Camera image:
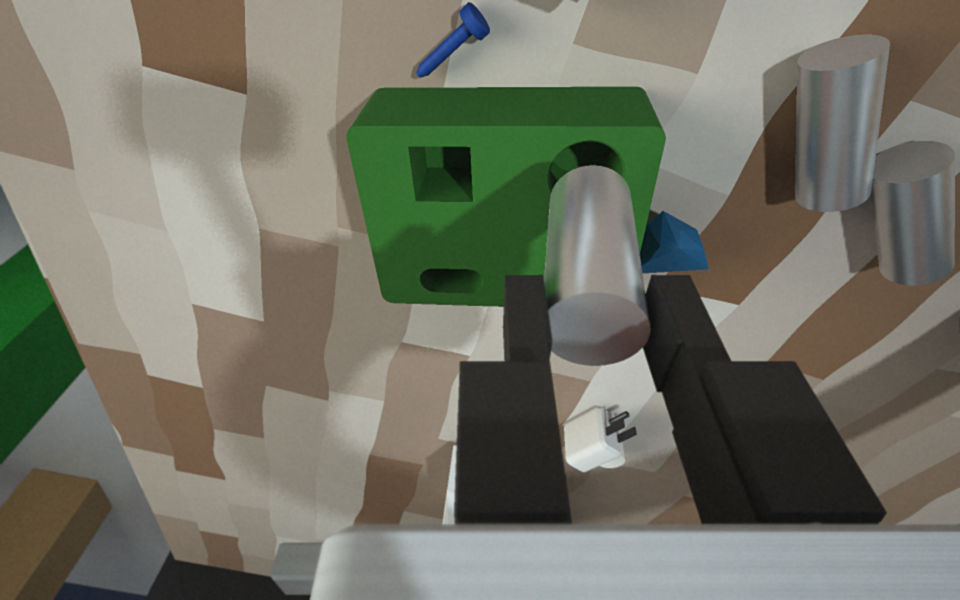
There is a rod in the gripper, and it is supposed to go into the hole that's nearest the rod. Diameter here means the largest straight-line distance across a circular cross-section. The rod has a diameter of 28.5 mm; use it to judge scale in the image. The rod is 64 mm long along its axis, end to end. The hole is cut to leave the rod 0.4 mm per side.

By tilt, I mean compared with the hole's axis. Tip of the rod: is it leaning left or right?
Right.
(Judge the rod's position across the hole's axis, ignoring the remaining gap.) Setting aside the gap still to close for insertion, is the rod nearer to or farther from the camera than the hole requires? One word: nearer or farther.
nearer
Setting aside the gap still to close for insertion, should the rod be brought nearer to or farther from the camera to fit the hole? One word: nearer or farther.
farther
